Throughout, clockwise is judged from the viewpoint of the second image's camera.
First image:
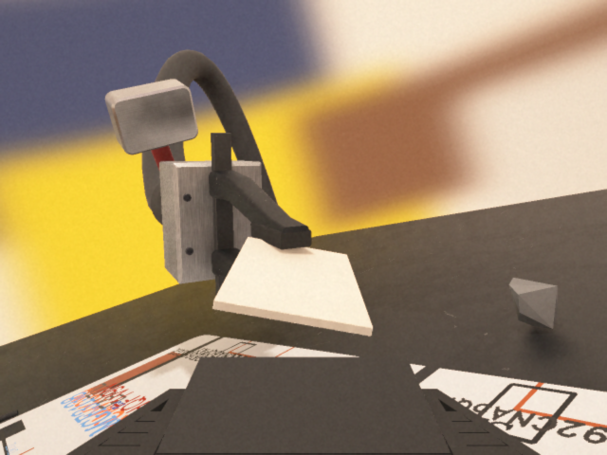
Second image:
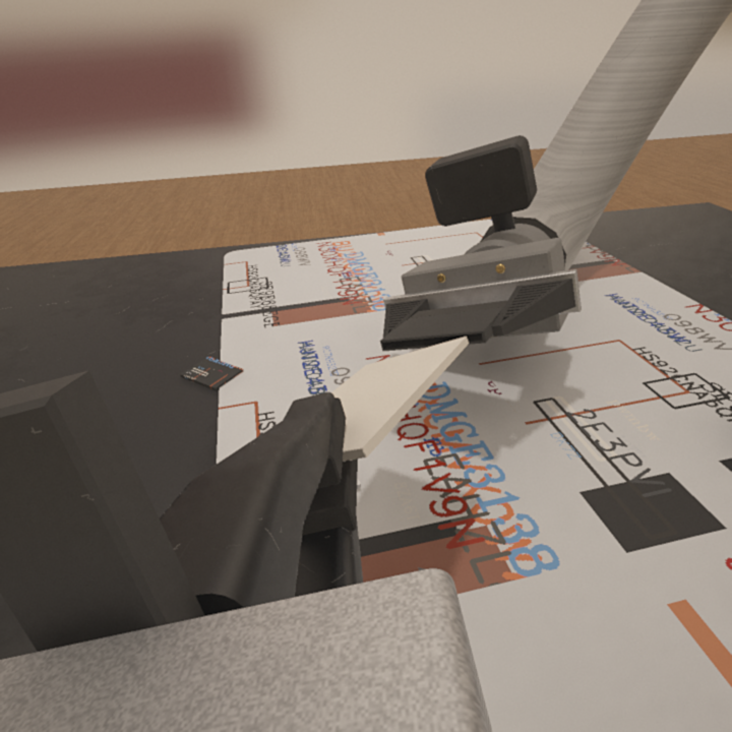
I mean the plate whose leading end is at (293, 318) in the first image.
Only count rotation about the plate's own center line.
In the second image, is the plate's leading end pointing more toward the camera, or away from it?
away
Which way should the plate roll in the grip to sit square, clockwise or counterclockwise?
clockwise
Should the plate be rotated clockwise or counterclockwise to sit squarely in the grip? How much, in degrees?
10° clockwise
